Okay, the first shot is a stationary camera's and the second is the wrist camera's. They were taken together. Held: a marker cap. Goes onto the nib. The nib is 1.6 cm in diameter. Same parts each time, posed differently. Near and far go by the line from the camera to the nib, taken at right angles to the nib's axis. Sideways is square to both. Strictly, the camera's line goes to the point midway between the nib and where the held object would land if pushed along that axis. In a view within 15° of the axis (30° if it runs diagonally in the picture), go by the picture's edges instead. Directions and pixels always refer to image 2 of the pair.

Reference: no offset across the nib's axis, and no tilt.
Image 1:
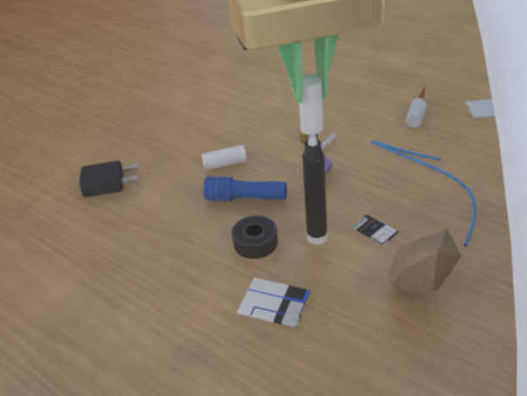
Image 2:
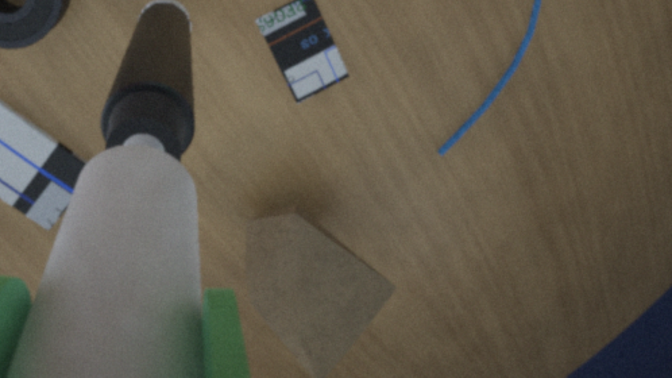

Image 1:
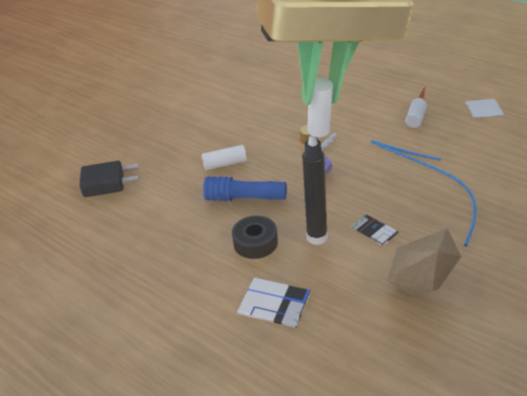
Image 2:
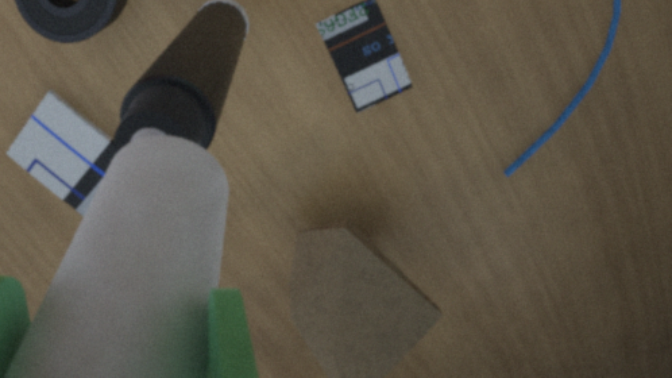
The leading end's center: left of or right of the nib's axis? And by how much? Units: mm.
5 mm right

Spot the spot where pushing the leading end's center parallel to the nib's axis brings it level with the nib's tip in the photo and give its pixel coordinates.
(172, 174)

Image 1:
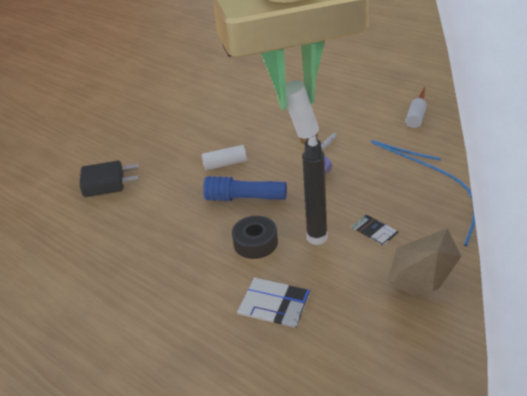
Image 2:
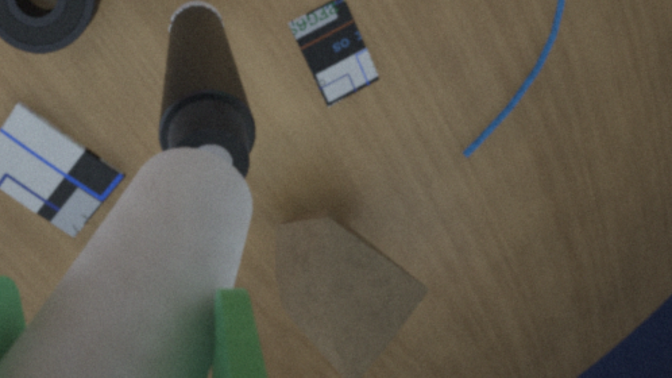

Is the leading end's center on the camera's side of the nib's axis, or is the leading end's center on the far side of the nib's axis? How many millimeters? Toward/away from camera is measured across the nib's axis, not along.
1 mm to the camera's side

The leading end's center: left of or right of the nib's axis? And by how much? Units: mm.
3 mm left

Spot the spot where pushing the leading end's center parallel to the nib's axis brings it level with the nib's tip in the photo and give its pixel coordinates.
(191, 184)

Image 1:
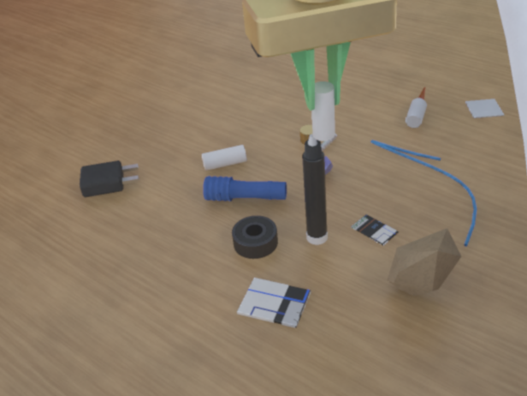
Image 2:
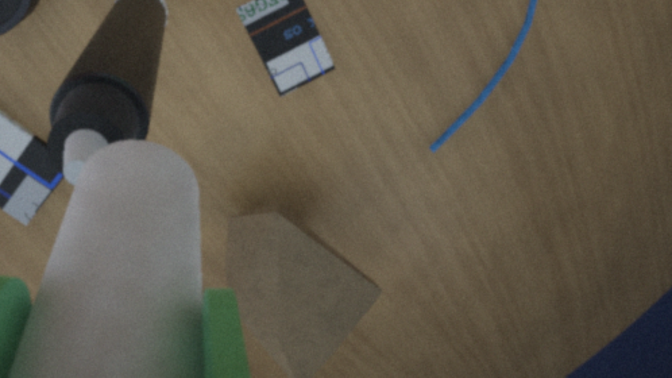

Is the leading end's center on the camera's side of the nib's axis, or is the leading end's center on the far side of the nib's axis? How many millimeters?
0 mm

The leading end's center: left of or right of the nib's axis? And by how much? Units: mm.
10 mm right

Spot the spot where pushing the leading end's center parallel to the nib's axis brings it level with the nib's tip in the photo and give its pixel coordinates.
(138, 191)

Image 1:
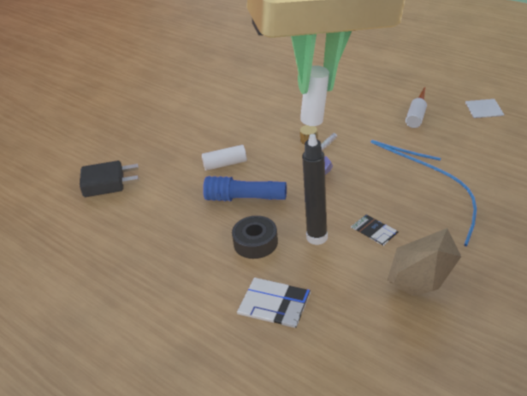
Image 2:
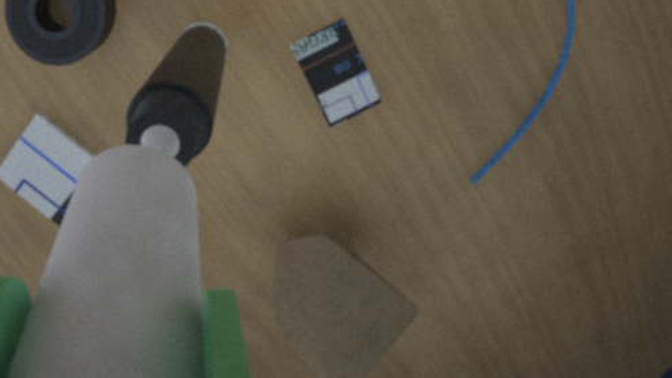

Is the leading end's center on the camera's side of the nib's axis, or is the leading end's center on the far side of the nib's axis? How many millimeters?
0 mm

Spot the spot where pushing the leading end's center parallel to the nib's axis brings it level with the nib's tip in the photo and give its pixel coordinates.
(153, 158)
